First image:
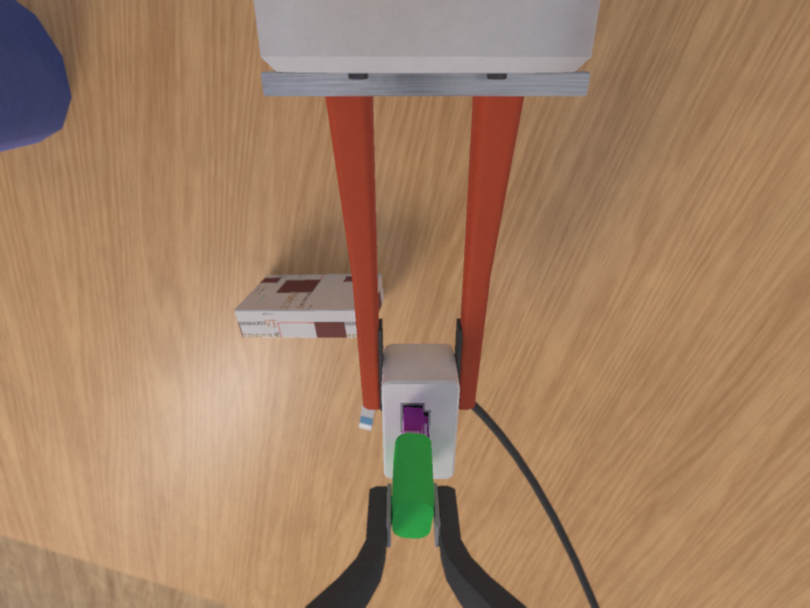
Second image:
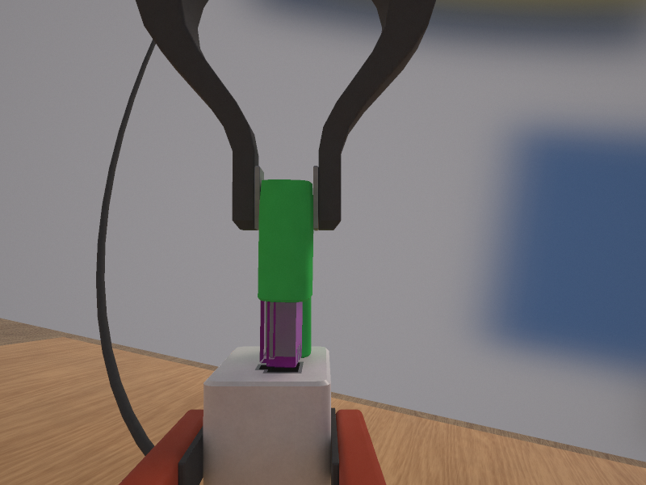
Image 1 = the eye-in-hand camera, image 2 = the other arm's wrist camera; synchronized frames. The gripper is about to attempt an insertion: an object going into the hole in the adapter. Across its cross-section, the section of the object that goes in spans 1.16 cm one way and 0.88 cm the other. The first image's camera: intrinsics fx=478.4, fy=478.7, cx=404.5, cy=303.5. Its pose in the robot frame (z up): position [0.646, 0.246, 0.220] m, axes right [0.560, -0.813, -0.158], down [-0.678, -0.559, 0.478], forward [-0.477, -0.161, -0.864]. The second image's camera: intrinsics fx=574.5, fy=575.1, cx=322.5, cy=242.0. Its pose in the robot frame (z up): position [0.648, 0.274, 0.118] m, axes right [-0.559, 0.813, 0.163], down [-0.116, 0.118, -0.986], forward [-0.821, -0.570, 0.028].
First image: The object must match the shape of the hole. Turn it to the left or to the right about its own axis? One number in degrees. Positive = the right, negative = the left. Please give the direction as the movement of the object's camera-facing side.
-5
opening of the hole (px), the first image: (412, 417)
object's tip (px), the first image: (412, 420)
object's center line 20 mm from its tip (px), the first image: (412, 461)
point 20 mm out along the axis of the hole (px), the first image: (413, 460)
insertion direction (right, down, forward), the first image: [-0.01, -0.48, 0.88]
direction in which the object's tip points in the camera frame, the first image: [0.01, -0.44, 0.90]
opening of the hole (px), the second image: (284, 367)
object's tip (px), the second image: (284, 361)
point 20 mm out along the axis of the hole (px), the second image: (284, 282)
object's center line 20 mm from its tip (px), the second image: (286, 277)
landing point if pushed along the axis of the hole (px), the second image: (284, 367)
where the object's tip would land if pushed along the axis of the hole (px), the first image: (412, 417)
